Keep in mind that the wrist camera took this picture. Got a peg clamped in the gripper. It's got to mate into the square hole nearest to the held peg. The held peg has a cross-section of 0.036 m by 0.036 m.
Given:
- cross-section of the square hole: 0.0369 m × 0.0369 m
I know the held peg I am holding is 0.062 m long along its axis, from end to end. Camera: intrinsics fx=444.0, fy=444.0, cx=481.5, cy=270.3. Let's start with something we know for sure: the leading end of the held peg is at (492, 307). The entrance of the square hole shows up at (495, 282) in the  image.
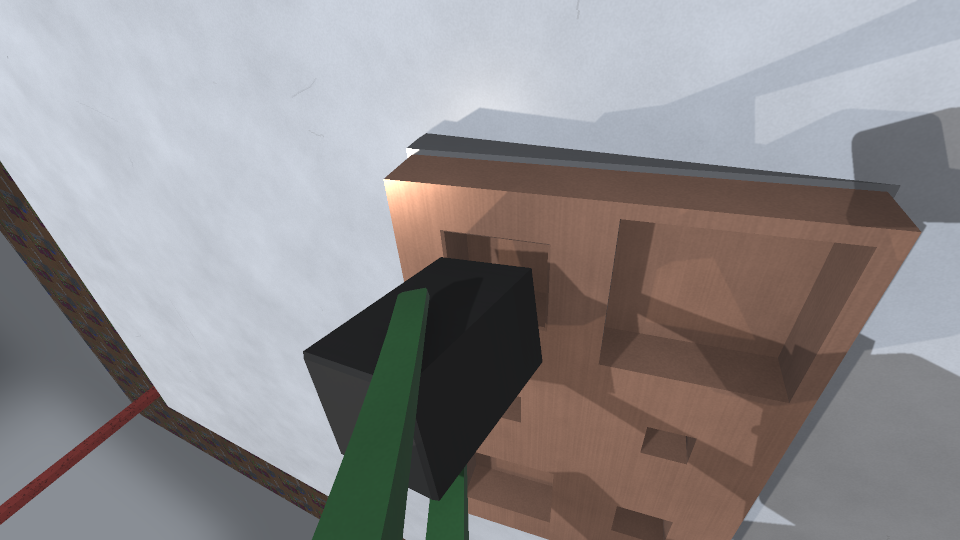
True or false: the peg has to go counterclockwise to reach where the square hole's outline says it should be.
False.

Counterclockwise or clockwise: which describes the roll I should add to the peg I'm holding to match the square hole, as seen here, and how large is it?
Clockwise, 10°.

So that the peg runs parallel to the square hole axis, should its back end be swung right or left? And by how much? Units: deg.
Right, 15 deg

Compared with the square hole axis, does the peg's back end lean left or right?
Left

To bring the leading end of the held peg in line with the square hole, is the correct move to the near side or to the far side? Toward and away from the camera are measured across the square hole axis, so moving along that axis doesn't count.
Near side

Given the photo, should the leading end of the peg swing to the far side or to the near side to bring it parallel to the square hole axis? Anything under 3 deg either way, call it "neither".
neither

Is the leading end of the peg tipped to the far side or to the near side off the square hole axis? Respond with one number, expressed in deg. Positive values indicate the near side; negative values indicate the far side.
-1

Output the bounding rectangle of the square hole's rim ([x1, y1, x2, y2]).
[442, 232, 547, 329]

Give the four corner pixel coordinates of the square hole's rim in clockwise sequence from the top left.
(442, 232), (547, 246), (544, 329), (452, 312)

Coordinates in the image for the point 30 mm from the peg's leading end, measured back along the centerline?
(441, 355)

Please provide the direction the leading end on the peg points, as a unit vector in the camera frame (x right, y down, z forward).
[0.53, -0.43, 0.73]

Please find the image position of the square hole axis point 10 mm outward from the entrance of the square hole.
(486, 299)

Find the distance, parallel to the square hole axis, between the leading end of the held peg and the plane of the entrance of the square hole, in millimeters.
8 mm

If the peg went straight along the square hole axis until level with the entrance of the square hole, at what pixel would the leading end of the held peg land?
(499, 292)

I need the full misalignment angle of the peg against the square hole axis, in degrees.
15 deg
